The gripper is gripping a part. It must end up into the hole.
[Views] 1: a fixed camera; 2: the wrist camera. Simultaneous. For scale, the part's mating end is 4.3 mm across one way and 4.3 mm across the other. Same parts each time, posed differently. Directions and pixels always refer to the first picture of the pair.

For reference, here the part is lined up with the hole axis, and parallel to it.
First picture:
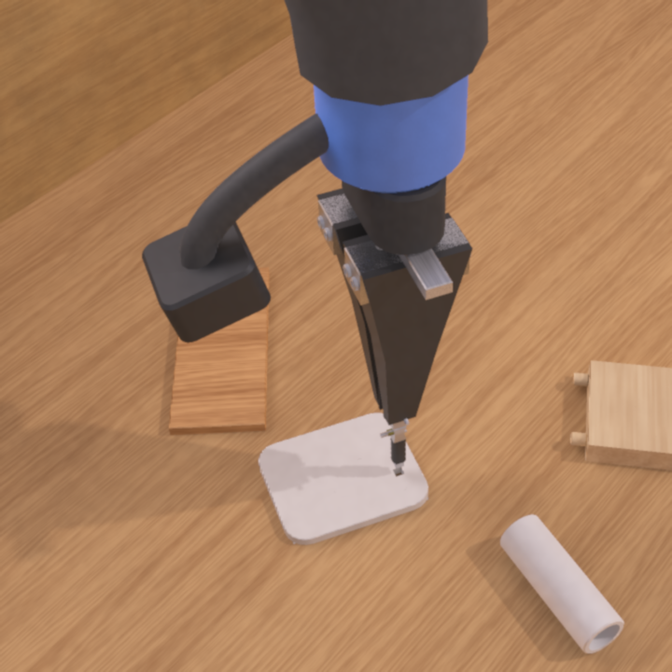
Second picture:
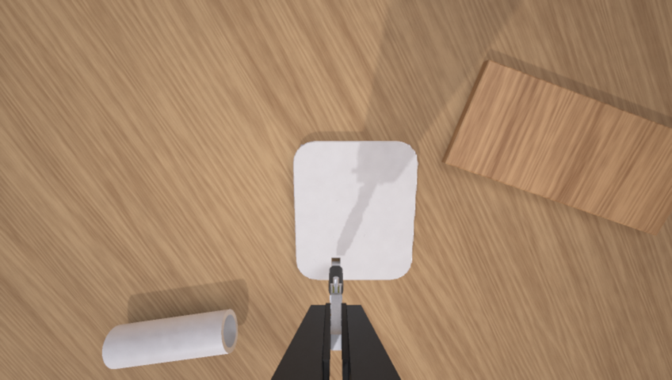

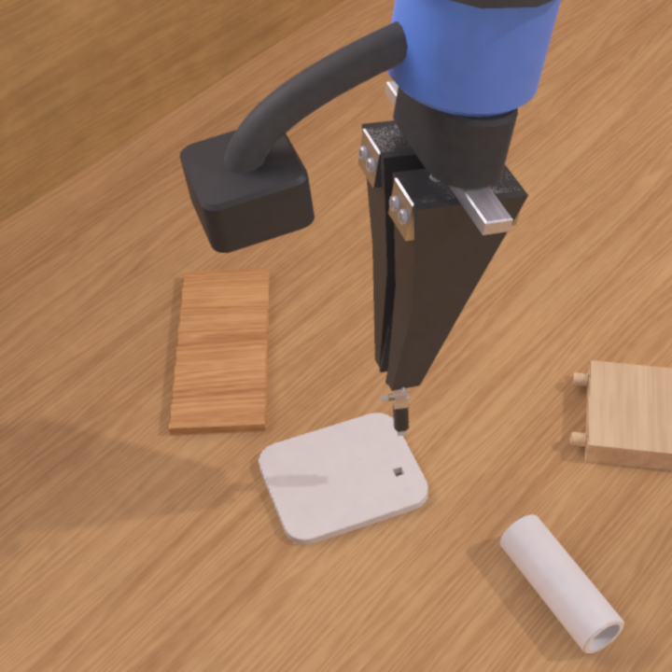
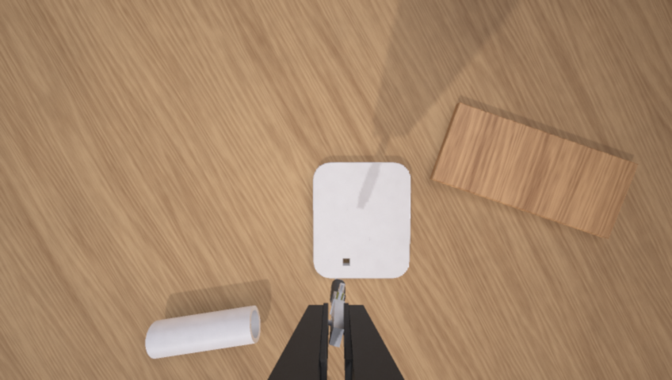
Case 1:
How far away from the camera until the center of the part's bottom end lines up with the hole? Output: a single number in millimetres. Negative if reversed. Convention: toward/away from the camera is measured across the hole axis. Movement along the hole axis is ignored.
+5.4

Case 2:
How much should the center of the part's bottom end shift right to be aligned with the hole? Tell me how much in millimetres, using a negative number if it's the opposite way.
-1.6
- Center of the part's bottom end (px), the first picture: (401, 432)
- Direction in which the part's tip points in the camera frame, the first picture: [0.06, 0.67, 0.74]

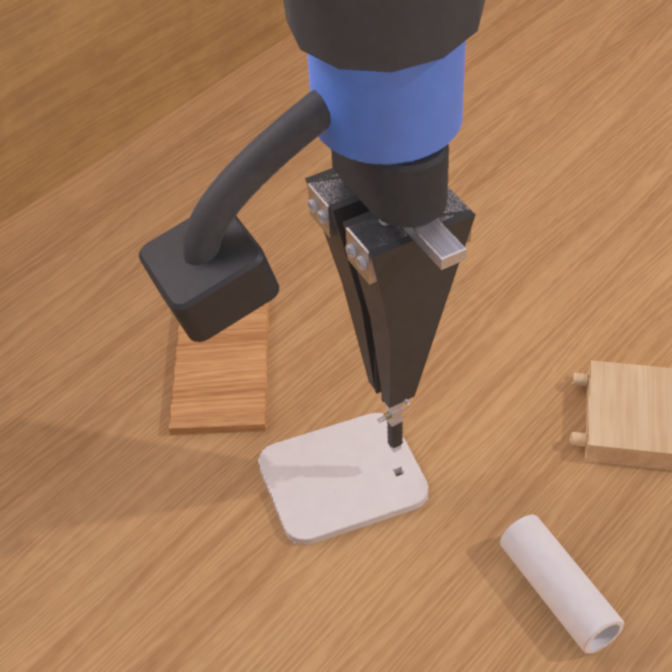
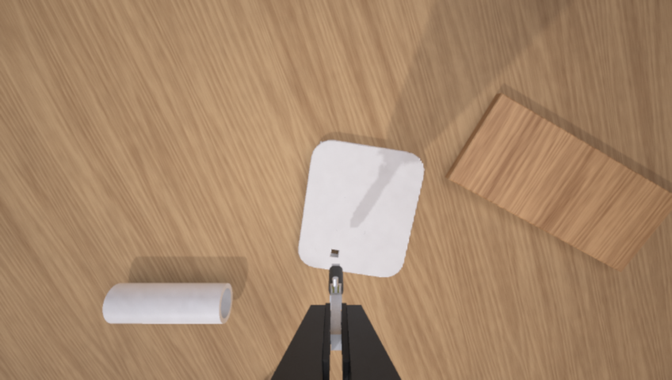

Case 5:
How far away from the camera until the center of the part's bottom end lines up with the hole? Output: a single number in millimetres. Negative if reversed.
+0.1

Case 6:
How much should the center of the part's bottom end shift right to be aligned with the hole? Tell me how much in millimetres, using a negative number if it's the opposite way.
+1.5
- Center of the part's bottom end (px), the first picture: (395, 448)
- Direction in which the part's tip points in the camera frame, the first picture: [0.04, 0.69, 0.72]

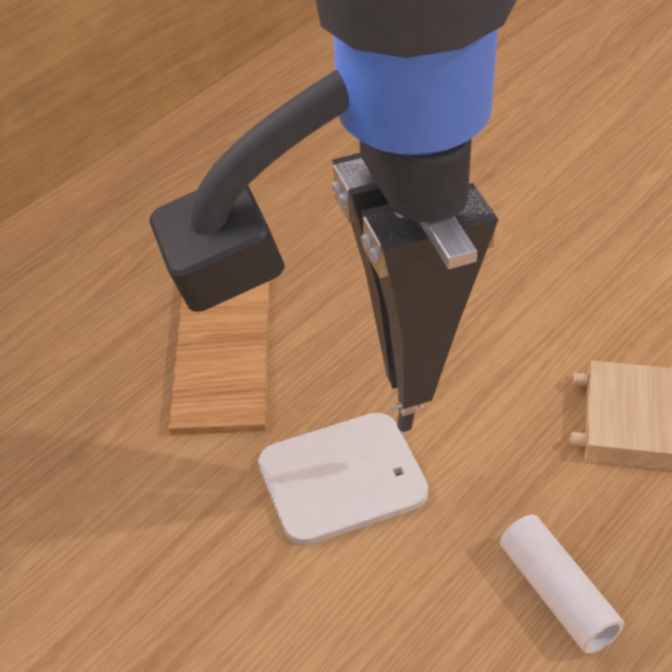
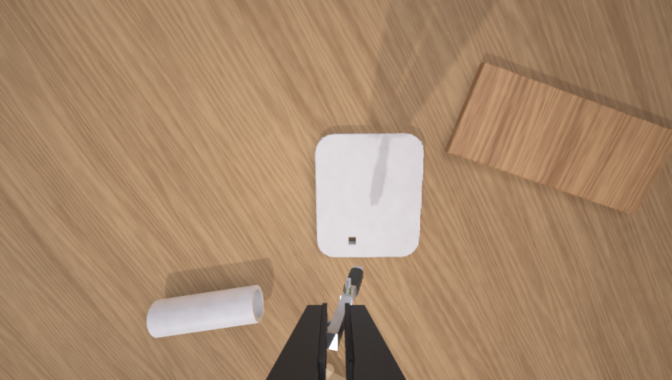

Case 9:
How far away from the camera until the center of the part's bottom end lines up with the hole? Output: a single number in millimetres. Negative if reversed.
-2.9

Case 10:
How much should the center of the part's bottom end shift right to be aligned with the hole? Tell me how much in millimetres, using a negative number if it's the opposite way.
-2.7
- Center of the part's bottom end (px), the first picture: (403, 429)
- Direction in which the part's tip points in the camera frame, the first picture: [-0.03, 0.51, 0.86]

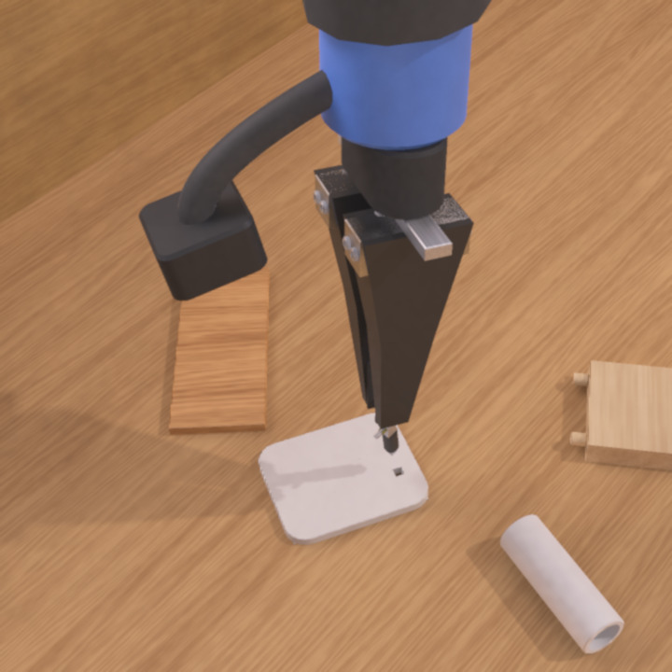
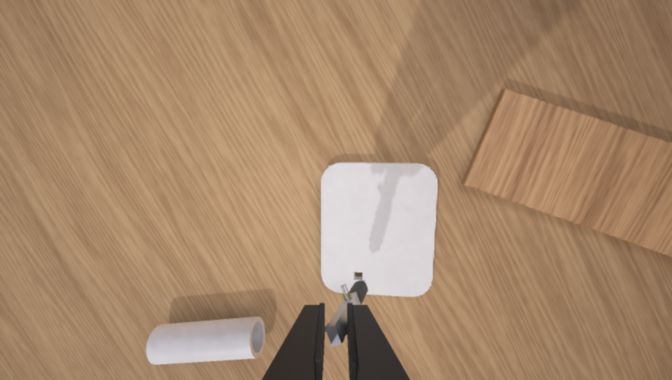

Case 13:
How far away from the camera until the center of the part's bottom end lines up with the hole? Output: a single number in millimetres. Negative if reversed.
-1.7

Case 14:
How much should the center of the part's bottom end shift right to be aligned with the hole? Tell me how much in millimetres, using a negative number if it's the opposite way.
+3.2
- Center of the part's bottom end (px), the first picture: (391, 450)
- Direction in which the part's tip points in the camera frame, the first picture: [0.10, 0.54, 0.84]
